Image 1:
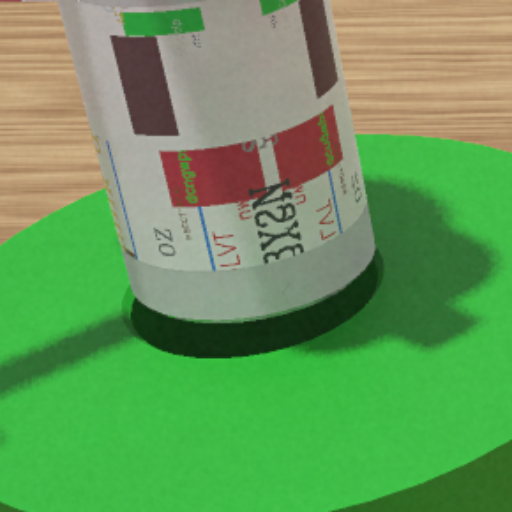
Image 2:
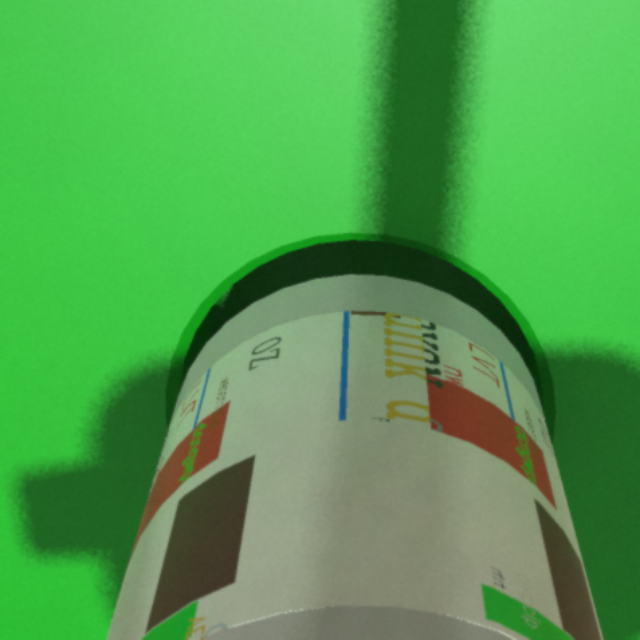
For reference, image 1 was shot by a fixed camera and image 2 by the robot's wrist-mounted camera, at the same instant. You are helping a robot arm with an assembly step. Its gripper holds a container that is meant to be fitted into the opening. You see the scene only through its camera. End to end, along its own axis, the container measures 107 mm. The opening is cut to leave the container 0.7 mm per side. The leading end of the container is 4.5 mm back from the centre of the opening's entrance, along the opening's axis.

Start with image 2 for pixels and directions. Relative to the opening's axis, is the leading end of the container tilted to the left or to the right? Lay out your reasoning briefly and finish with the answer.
Leading end at [360, 437]
30 mm back along its center line: [358, 540]
If it were straight, that would be at [347, 531]
The difference has a component of 12.2 px to the right
At about 6.52 px/mm, that's 12.2 / 6.52 = 1.9 mm
Its back end leans asin(1.9 / 30) = 4° that way, so its leading end points to the left
Final answer: left
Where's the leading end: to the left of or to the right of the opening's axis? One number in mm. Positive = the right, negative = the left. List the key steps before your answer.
Leading end at [360, 437], opening at [360, 416]
Gap along the axis ≈ 4.5 mm
Pushed straight in, it lands at [361, 425]
Its miss has a component of 2.1 px to the right
Scale that way ≈ 5.56 px/mm
Offset = 2.1 / 5.56 = 0.4 mm
Final answer: 0.4
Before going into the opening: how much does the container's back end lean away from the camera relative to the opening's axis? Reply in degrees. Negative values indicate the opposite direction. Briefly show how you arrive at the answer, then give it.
If it were straight, the container would be seen about 29° from end-on
It's seen about 31° from end-on
Its back end leans 31 - 29 = 2° further from the camera, so its leading end points nearer to the camera
Final answer: 2
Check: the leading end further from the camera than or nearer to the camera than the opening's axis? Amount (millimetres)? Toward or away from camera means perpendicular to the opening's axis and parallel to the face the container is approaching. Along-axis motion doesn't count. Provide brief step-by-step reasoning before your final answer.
Image 2: leading end at [360, 437], opening at [360, 416]
Image 1: leading end at [255, 268], opening at [253, 285]
Let g be the gap along the axis, d the offset away from image 2's camera, and s the offset to the right in image 2
s ≈ 0.4 mm
In image 2 it looks 3.6 mm out along the axis: 0.47 g + 0.88 d = 3.6
In image 1 it looks 4.4 mm out along the axis: 0.87 g + 0.16 d + 0.47 s = 4.4
Solving: g = 4.5 mm, d = 1.7 mm
Final answer: 1.7 mm further
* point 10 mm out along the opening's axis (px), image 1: [245, 253]
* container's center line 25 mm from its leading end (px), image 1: [236, 183]
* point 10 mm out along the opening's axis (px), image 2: [356, 443]
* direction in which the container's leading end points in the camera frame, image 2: [-0.05, -0.37, 0.93]
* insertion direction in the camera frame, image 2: [0.00, -0.33, 0.94]
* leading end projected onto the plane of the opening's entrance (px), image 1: [258, 282]
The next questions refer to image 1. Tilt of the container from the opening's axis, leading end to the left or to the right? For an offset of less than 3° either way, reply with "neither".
neither
